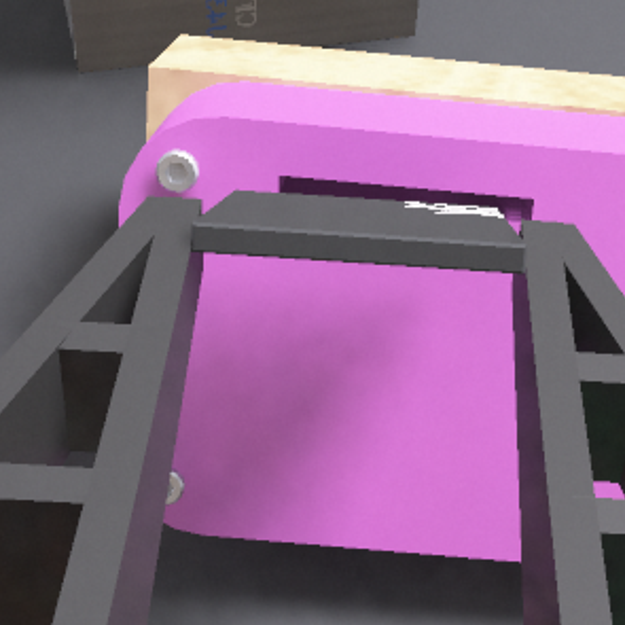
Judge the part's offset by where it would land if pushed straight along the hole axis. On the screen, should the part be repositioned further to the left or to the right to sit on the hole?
It should be repositioned further to the right.

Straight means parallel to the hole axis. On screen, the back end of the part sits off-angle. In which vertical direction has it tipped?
Up

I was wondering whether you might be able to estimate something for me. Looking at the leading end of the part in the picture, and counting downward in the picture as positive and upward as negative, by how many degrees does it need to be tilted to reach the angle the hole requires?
-9°
